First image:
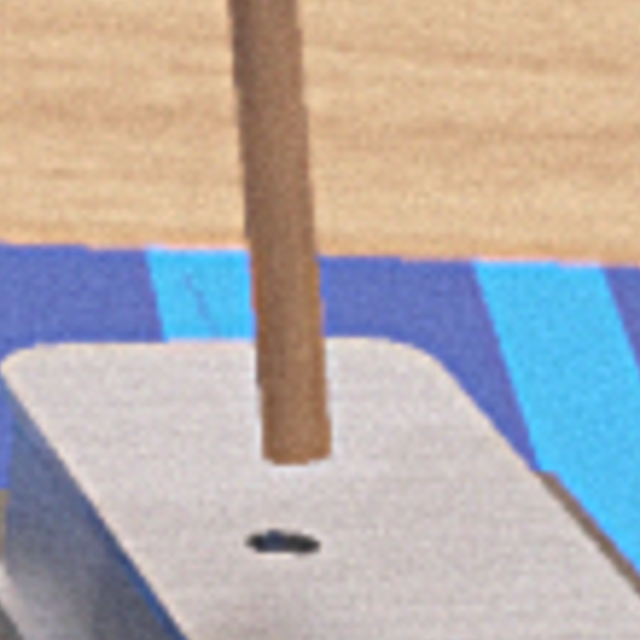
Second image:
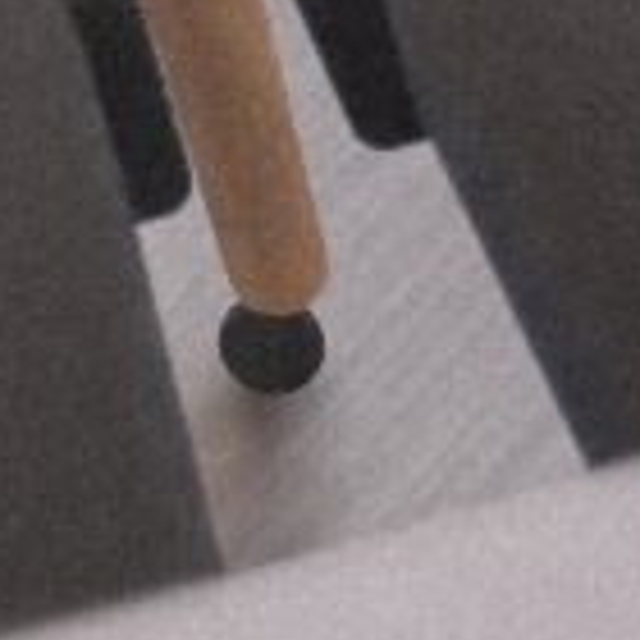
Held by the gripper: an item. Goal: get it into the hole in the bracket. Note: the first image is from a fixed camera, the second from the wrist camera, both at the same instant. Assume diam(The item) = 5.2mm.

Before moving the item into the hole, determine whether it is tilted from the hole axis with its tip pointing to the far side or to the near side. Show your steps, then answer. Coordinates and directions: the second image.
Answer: Tip at x=277, y=266
20 mm back along its center line: x=226, y=83
If it were straight, that would be at x=294, y=69
The difference has a component of 19.9 px to the near side
At about 19.22 px/mm, that's 19.9 / 19.22 = 1.0 mm
Its top leans asin(1.0 / 20) = 3° that way, so its tip points to the far side
=> far side
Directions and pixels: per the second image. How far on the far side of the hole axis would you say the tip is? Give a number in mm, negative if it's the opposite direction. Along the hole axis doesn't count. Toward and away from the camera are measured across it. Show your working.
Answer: The second image: tip at x=277, y=266, hole at x=271, y=343
The first image: tip at x=298, y=455, hole at x=282, y=543
Let g be the gap along the axis, d the offset away from the second image's camera, and s the offset to the right in the second image
s ≈ 0.0 mm
In the second image it looks 3.8 mm out along the axis: 0.42 g + 0.91 d = 3.8
In the first image it looks 6.7 mm out along the axis: 0.94 g + 0.27 d - 0.21 s = 6.7
Solving: g = 6.8 mm, d = 1.0 mm
=> +1.0
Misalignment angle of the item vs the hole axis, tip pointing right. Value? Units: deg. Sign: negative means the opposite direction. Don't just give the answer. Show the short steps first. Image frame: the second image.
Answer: Tip at x=277, y=266
20 mm back along its center line: x=226, y=83
If it were straight, that would be at x=294, y=69
The difference has a component of 67.3 px left
At about 21.97 px/mm, that's 67.3 / 21.97 = 3.1 mm
Its top leans asin(3.1 / 20) = 9° that way, so its tip points right
=> +9
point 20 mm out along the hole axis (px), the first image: x=303, y=291
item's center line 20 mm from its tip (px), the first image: x=278, y=196
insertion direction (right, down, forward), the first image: [-0.04, 0.90, 0.43]
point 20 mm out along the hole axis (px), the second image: x=287, y=160
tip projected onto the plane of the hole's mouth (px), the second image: x=272, y=324
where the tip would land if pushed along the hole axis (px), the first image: x=290, y=540
